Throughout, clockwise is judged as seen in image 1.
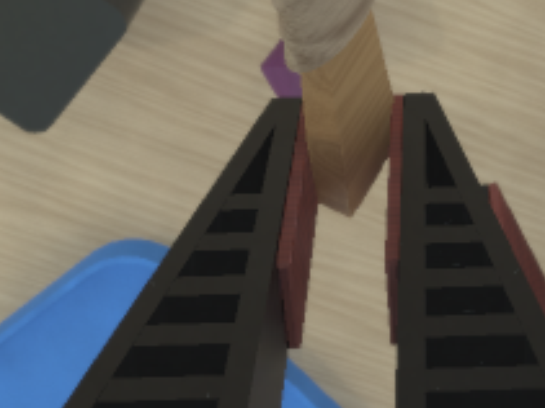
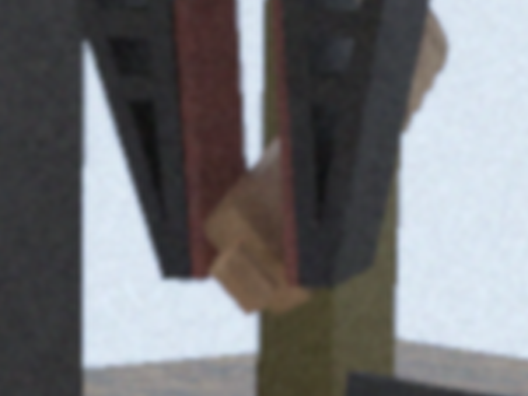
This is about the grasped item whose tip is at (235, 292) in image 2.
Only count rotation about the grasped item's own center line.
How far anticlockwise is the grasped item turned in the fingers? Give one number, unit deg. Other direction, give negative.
-29
